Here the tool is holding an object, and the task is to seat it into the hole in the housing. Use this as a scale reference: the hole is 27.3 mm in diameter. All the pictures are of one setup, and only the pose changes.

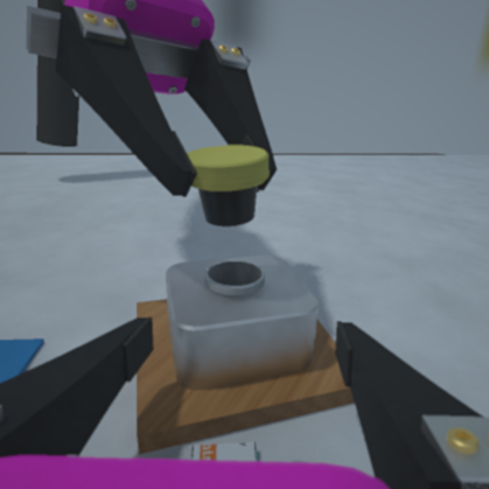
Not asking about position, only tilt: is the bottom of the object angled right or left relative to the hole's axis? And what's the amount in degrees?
4.8 deg right

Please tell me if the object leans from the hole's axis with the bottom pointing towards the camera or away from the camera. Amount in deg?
3.6 deg away
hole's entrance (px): [235, 272]
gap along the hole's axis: 30 mm

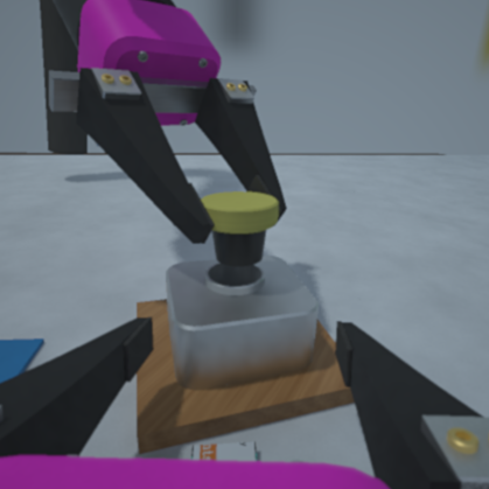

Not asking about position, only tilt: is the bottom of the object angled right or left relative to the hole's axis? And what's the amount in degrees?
1.5 deg right

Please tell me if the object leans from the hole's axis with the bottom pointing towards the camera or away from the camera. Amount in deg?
2.5 deg towards
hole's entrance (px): [235, 272]
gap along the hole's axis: 8 mm

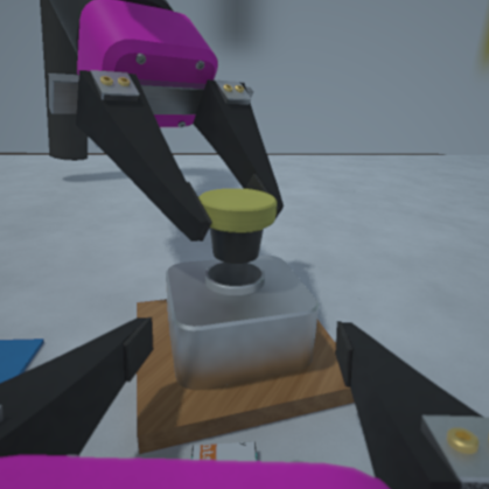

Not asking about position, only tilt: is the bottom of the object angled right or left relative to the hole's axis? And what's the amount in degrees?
0.5 deg left

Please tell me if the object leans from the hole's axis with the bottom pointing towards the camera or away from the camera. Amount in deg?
0.3 deg towards
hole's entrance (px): [235, 272]
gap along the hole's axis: 8 mm

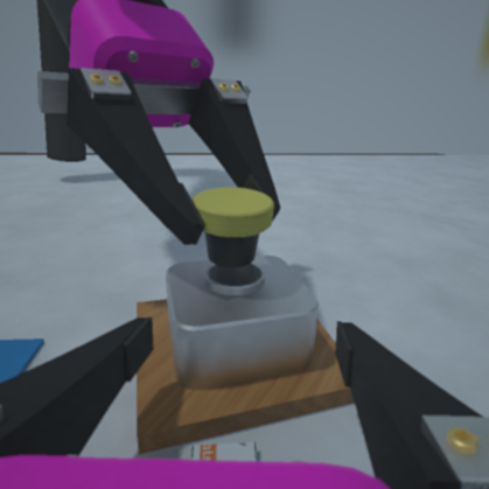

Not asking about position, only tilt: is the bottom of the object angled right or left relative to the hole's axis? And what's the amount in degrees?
0.8 deg left

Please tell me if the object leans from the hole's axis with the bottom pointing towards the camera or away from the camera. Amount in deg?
3.3 deg away
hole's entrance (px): [235, 272]
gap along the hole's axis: 9 mm

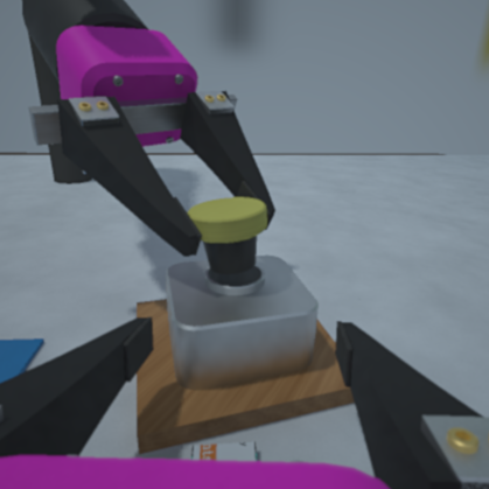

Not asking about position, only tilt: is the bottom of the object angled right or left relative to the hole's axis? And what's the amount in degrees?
6.6 deg right

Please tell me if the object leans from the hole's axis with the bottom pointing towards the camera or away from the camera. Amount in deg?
1.0 deg towards
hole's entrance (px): [235, 272]
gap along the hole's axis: 4 mm

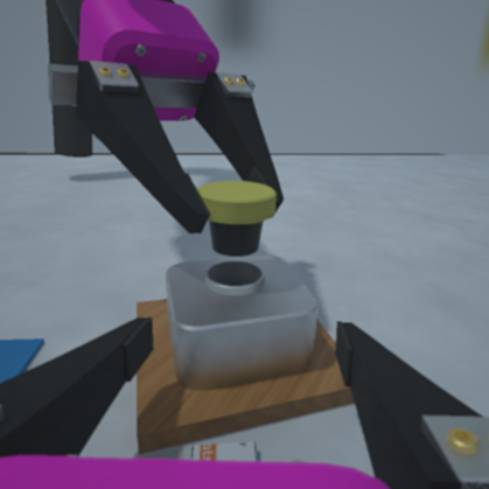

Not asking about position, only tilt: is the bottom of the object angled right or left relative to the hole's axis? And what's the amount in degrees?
0.0 deg

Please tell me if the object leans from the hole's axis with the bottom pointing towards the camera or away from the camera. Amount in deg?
0.0 deg
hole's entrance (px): [235, 272]
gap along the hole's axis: 12 mm
